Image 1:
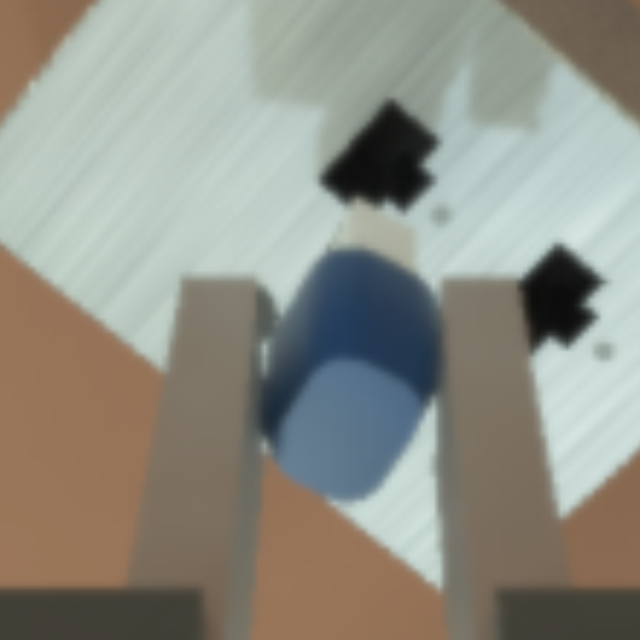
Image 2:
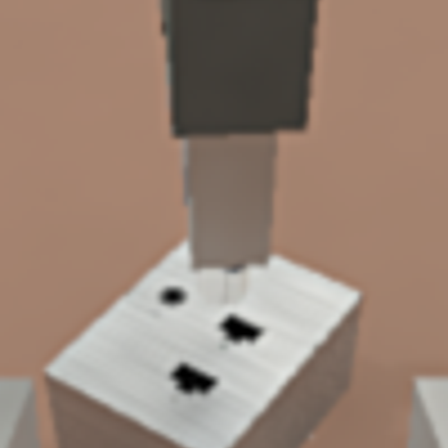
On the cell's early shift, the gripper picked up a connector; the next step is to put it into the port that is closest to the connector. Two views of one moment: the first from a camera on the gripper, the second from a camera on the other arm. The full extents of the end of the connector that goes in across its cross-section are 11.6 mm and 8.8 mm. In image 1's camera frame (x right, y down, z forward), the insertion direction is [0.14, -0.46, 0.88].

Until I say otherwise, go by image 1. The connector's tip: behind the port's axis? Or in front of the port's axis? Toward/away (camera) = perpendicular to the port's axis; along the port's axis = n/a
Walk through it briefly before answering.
Image 1: tip at (355, 263), port at (378, 161)
Image 2: tip at (221, 291), port at (241, 328)
Let g be the gap along the axis, d the offset away from image 1's camera, and s the offset to the right in image 1
s ≈ 1.2 mm
In image 1 it looks 9.7 mm out along the axis: 0.37 g + 0.93 d - 0.01 s = 9.7
In image 2 it looks 9.4 mm out along the axis: 0.72 g + 0.13 d - 0.69 s = 9.4
Solving: g = 13.3 mm, d = 5.2 mm
Answer: behind

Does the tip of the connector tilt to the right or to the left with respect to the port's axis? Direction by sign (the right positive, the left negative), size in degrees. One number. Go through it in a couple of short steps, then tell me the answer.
Tip at (355, 263)
30 mm back along its center line: (348, 405)
If it were straight, that would be at (305, 409)
The difference has a component of 39.3 px to the right
At about 12.31 px/mm, that's 39.3 / 12.31 = 3.2 mm
Its rear end leans asin(3.2 / 30) = 6° that way, so its tip points to the left
Answer: -6

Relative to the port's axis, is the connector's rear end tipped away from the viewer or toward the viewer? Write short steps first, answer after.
If it were straight, the connector would be seen about 25° from end-on
It's seen about 23° from end-on
Its rear end leans 25 - 23 = 2° toward the viewer, so its tip points away from the viewer
Answer: toward

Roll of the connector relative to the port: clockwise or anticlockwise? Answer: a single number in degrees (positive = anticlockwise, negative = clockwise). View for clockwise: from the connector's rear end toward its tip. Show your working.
Across its tip, its midline runs from (314, 241) to (395, 284)
Matched to the port, that would run from (319, 235) to (390, 290)
So it's rolled about 10° anticlockwise
Answer: 10
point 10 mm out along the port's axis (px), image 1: (364, 198)
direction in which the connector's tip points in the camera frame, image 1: [0.02, -0.45, 0.89]
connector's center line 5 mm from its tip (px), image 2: (222, 278)
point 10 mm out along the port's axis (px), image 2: (242, 301)
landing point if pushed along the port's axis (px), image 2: (221, 328)
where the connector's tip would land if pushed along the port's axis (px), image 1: (373, 210)
